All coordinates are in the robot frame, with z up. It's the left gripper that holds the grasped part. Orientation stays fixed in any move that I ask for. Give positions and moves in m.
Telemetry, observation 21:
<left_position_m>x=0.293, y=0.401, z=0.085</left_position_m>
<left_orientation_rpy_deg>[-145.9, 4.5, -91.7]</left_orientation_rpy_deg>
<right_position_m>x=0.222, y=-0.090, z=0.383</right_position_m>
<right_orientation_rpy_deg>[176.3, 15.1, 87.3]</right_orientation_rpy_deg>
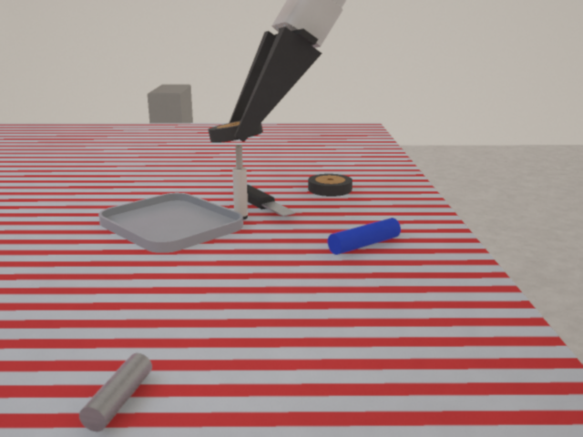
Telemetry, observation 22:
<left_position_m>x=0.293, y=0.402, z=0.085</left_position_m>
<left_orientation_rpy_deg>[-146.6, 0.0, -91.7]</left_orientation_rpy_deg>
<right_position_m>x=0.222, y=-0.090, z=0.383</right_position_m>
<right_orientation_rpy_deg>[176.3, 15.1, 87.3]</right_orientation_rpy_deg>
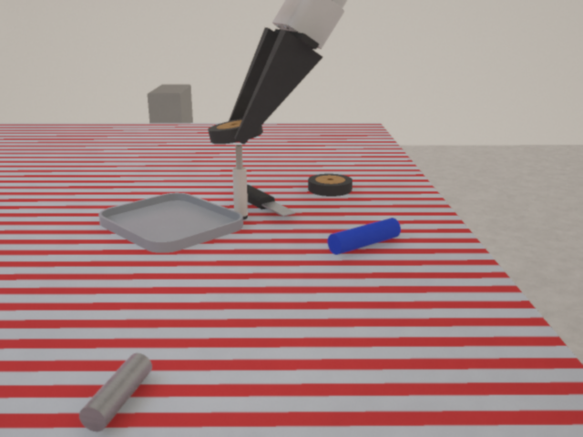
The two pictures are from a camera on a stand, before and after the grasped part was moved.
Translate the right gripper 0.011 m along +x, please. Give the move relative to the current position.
x=0.011, y=0.000, z=0.000

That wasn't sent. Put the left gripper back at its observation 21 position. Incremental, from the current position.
x=0.000, y=-0.001, z=0.000

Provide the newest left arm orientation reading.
[-146.6, 0.0, -91.7]
